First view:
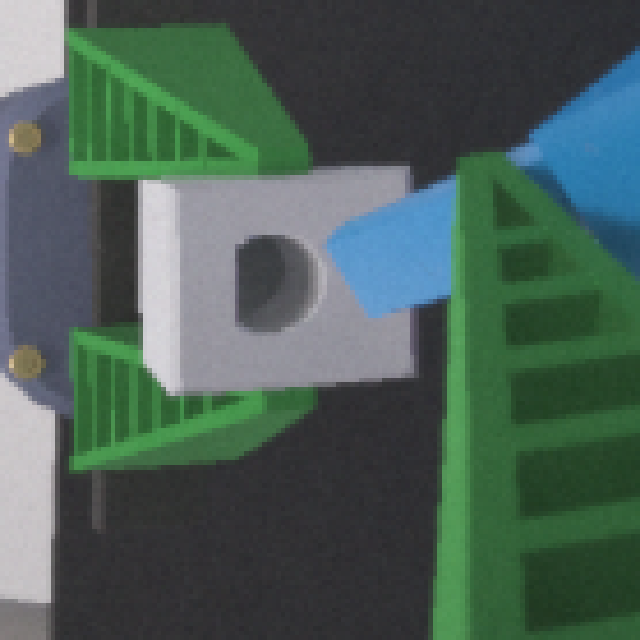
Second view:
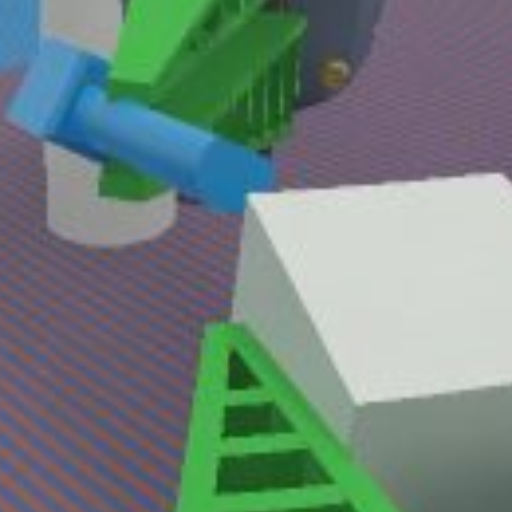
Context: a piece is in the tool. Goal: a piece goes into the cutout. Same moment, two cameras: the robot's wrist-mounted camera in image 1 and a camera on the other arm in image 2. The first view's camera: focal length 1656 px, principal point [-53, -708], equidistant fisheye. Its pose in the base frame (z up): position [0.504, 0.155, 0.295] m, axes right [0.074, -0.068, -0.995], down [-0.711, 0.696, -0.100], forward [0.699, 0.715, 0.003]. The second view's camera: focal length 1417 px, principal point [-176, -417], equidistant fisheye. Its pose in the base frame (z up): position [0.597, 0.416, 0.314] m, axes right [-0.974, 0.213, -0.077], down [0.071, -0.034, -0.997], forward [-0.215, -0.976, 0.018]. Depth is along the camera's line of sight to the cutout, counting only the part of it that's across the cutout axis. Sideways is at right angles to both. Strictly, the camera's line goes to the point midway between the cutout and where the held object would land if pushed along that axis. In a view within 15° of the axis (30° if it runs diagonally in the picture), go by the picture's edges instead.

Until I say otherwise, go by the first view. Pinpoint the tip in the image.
[369, 266]
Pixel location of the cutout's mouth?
[271, 283]
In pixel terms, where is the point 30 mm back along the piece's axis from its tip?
[561, 196]
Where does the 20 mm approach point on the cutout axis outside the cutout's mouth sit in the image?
[309, 299]
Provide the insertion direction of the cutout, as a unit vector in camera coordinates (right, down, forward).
[0.02, 0.49, 0.87]
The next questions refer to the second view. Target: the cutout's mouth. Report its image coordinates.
[357, 284]
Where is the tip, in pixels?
[236, 171]
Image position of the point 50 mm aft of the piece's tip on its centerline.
[78, 101]
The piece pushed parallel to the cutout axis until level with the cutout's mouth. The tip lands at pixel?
[313, 320]
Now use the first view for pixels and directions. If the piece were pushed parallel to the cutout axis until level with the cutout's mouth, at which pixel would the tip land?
[303, 249]
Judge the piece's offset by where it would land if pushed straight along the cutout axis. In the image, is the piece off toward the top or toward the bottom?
Top
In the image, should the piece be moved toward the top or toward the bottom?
Bottom
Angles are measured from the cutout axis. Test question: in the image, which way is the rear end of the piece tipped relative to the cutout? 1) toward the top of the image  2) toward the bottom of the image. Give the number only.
1
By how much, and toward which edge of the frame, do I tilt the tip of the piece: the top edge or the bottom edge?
11° toward the top edge
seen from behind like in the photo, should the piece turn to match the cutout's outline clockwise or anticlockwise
clockwise
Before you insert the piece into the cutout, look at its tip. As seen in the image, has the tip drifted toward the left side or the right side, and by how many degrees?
The left side, 14 degrees
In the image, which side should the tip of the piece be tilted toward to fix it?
Right
